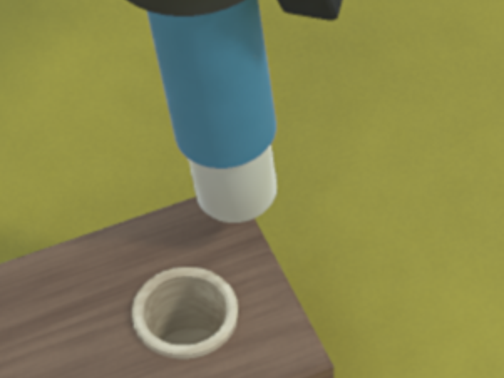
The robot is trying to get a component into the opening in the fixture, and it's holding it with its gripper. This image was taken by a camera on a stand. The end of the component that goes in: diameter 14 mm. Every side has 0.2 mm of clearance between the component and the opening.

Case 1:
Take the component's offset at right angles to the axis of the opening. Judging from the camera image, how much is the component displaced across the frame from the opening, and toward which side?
11 mm toward the right
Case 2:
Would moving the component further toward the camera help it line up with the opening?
Yes
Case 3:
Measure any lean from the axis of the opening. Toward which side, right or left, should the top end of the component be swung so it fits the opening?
right
